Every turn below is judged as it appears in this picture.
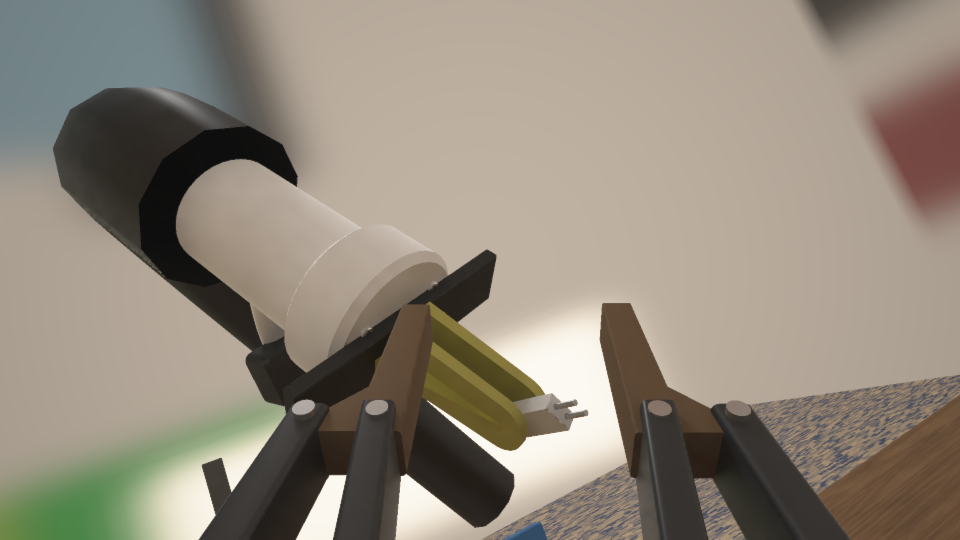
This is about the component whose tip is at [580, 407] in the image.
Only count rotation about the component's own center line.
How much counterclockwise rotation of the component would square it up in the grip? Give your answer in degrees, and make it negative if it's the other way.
-18
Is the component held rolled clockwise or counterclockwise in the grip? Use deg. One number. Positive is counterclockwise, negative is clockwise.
18
